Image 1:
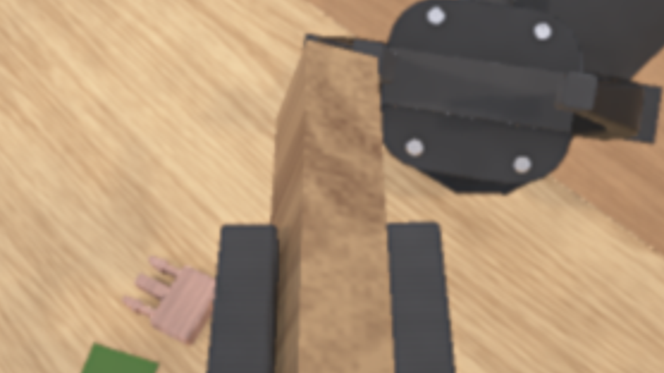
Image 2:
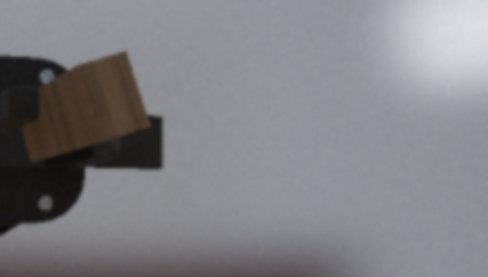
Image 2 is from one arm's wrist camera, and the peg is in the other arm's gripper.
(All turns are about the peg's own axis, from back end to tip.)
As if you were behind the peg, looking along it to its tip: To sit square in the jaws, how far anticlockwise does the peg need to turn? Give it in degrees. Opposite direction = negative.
19

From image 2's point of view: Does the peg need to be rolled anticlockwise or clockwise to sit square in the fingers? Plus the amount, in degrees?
clockwise, 19°

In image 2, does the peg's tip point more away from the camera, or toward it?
toward
